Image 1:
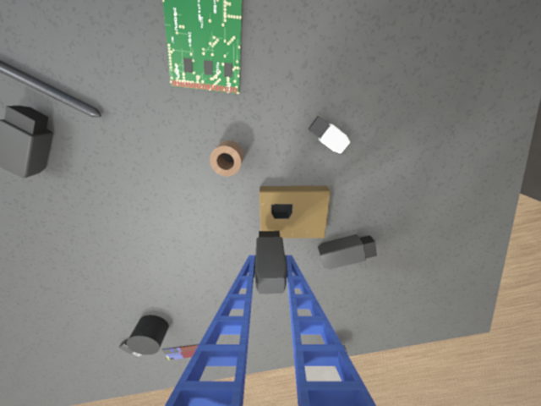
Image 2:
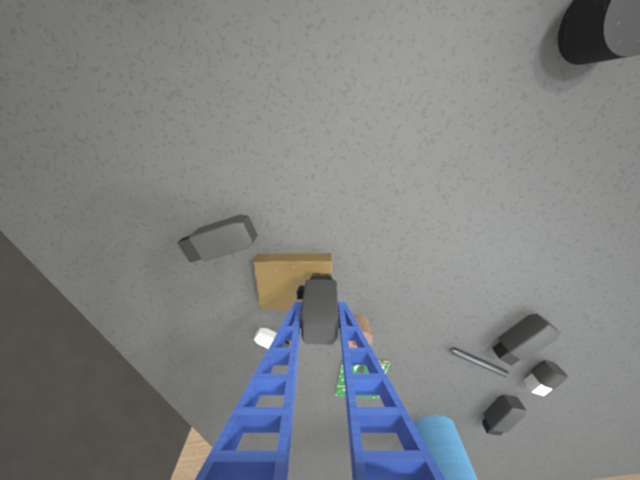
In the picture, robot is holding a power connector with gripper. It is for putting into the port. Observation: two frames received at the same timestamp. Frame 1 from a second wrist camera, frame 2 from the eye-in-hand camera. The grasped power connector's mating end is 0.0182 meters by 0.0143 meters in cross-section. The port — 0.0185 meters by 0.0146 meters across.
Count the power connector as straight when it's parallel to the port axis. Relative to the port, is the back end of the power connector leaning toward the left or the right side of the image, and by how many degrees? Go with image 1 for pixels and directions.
Toward the right side, 2 degrees
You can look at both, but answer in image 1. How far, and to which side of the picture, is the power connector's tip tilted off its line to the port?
2° to the left
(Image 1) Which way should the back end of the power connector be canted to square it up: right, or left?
It should be canted left.
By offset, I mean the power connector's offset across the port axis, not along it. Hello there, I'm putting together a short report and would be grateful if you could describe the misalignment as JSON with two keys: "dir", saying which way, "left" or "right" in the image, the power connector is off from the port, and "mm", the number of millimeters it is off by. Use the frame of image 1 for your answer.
{"dir": "left", "mm": 12.1}
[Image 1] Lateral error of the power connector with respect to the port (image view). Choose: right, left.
Left
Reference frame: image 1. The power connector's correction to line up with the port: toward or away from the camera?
Toward
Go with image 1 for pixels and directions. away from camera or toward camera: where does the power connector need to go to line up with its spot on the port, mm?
toward camera, 19.2 mm
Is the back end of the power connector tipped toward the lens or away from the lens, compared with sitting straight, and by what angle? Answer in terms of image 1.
Away from the lens, 2°
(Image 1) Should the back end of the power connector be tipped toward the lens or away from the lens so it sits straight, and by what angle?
Toward the lens, 2°
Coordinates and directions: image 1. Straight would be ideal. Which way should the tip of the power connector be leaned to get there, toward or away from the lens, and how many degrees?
Away from the lens, 2°
